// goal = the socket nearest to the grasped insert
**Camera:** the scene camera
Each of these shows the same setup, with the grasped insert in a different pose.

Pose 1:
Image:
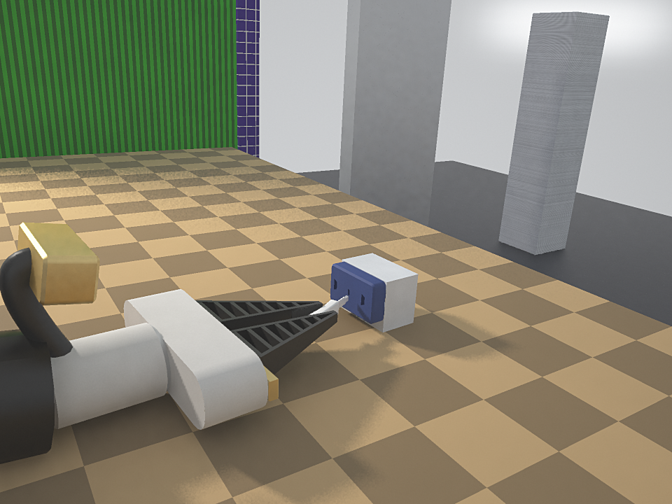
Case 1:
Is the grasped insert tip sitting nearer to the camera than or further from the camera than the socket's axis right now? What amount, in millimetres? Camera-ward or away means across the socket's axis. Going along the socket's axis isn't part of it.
Nearer, 2 mm

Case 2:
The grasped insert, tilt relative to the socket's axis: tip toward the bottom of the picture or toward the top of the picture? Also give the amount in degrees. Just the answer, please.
Up, 12°

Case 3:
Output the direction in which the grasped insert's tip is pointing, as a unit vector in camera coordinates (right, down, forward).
[0.51, -0.28, 0.81]

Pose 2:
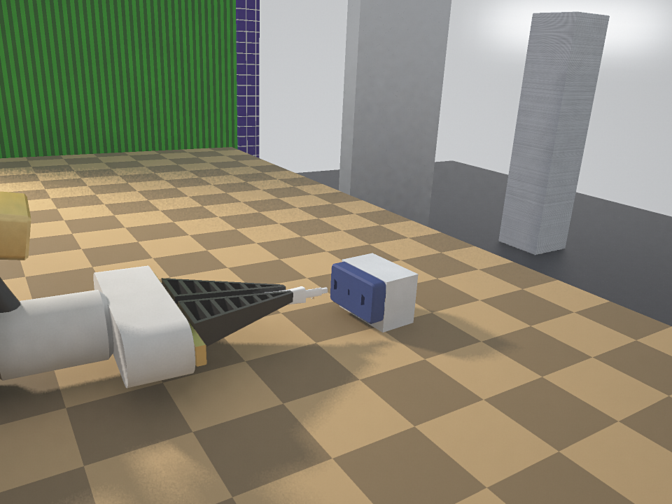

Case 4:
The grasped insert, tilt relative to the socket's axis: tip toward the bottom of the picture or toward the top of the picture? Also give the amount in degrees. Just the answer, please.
Down, 4°

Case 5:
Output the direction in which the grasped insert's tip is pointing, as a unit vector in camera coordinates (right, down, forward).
[0.87, -0.12, 0.47]

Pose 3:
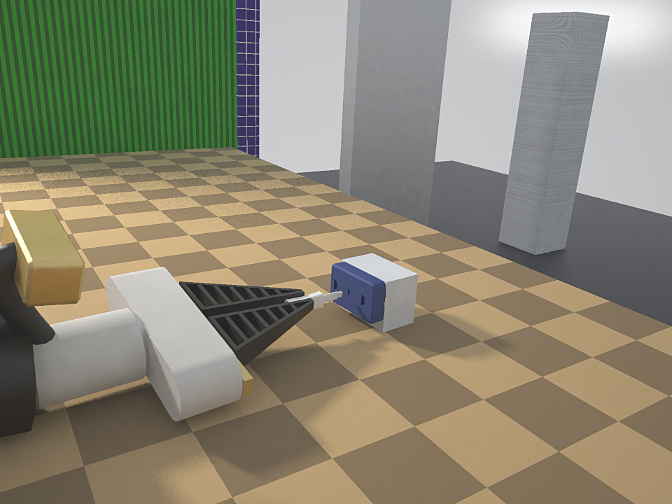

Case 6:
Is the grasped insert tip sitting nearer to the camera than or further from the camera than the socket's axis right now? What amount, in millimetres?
0 mm

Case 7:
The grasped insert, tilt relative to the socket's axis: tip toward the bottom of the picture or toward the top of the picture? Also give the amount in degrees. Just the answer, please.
0°

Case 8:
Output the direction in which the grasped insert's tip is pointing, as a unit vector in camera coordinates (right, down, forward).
[0.80, -0.17, 0.57]

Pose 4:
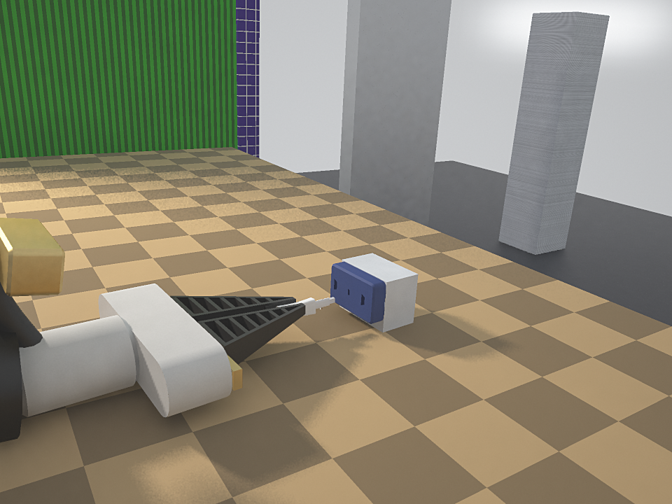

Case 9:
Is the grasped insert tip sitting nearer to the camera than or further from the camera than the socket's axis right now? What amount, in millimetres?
Further, 4 mm

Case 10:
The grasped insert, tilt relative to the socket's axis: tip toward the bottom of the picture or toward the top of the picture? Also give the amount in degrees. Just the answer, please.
0°

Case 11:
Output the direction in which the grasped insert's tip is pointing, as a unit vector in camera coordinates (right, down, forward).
[0.80, -0.17, 0.57]

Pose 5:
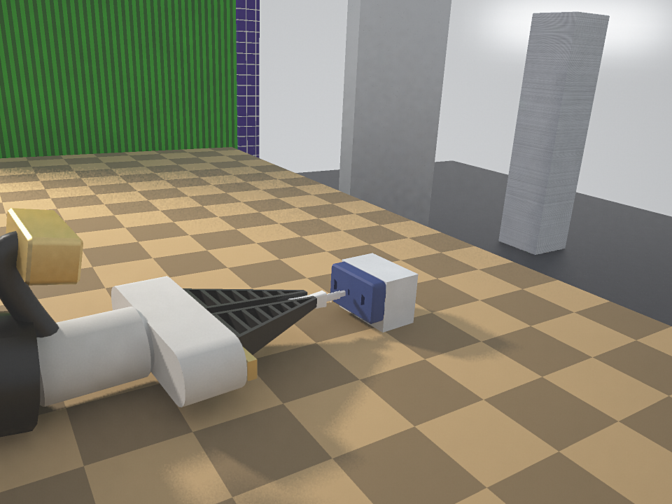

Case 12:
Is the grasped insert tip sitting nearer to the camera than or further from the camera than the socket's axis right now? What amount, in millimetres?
0 mm

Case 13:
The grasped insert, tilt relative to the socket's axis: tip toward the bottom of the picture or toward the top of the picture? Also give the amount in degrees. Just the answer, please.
0°

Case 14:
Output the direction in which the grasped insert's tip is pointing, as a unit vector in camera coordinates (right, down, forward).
[0.80, -0.16, 0.57]

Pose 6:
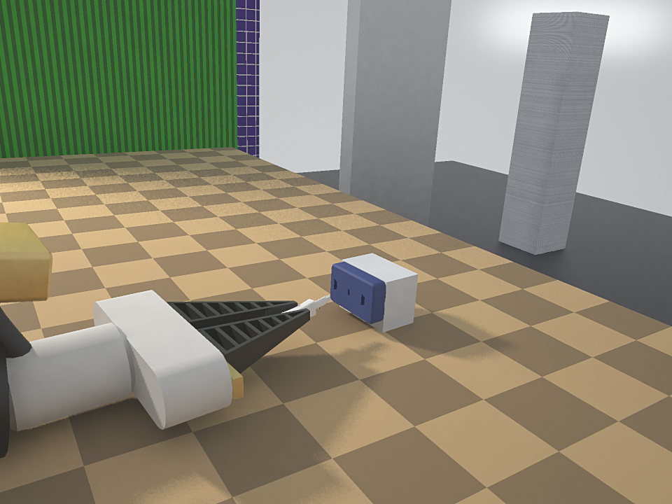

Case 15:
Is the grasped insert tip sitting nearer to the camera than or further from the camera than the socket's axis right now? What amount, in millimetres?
Nearer, 3 mm

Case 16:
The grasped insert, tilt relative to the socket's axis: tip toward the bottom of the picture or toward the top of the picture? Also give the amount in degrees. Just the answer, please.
Up, 9°

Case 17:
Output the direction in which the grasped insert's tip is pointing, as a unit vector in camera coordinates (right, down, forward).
[0.63, -0.28, 0.73]

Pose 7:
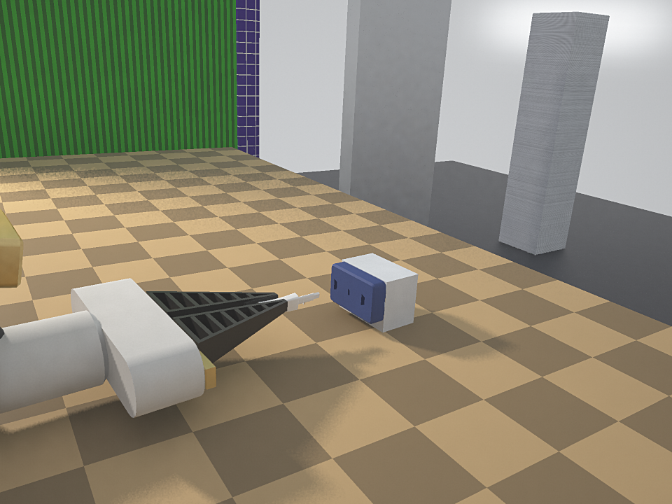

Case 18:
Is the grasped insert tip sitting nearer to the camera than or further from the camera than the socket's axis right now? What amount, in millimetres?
Nearer, 4 mm

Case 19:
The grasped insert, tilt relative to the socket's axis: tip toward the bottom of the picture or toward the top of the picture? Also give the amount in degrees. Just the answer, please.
Up, 1°

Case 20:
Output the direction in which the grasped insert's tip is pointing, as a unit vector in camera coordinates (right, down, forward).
[0.82, -0.19, 0.55]

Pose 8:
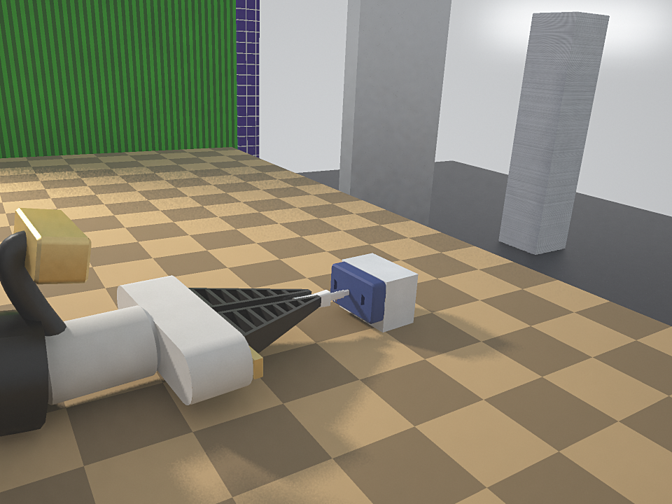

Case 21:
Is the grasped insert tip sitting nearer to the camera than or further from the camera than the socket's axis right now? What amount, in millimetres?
0 mm

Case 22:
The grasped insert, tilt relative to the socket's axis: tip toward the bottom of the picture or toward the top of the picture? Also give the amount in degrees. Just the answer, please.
0°

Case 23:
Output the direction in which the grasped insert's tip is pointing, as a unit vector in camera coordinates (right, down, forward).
[0.80, -0.17, 0.57]
